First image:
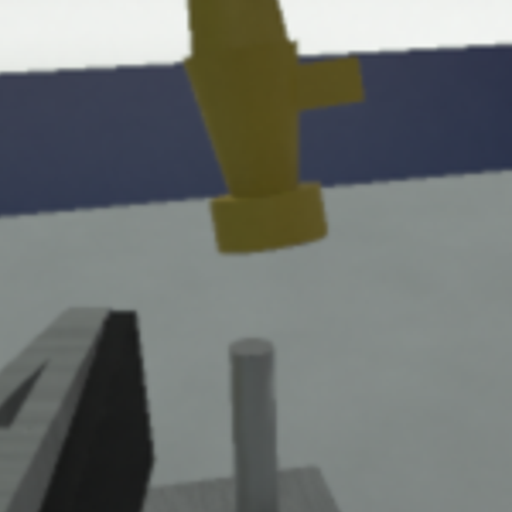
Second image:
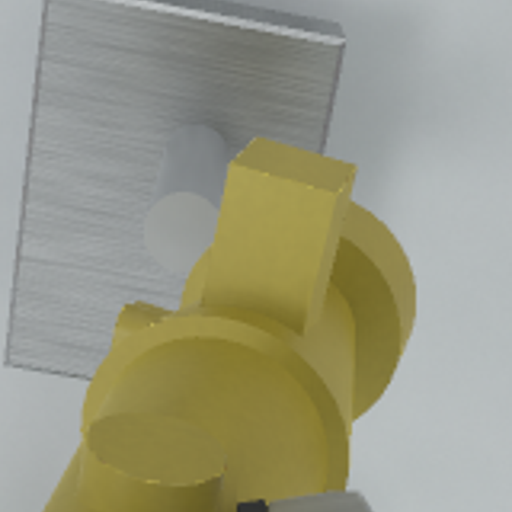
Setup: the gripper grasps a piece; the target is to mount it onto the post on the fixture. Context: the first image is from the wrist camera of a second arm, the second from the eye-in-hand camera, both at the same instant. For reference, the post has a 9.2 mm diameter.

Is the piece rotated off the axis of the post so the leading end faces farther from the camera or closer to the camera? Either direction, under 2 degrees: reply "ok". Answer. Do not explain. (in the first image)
closer

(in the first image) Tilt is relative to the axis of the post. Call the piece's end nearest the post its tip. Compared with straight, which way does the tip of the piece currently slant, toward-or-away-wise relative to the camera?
Toward the camera

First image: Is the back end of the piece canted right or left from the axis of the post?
left

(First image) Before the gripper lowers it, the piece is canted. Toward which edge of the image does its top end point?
Left

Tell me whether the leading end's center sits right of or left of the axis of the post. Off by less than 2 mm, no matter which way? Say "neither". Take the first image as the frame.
right

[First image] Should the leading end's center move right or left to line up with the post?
left

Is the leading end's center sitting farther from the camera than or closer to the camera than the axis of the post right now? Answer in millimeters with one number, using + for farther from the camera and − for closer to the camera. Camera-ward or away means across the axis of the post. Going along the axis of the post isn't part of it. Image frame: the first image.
-12.5
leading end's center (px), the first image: (273, 243)
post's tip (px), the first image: (251, 346)
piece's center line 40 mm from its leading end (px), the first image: (237, 28)
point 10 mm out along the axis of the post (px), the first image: (249, 301)
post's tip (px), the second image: (184, 233)
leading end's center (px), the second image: (310, 297)
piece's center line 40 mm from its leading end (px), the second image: (199, 469)
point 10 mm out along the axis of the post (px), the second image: (180, 256)
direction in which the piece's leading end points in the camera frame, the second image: [0.24, -0.49, 0.83]
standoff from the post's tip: 26.3 mm
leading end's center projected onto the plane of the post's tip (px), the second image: (302, 231)
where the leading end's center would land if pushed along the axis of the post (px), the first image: (277, 370)

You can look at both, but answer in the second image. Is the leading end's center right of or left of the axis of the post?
right
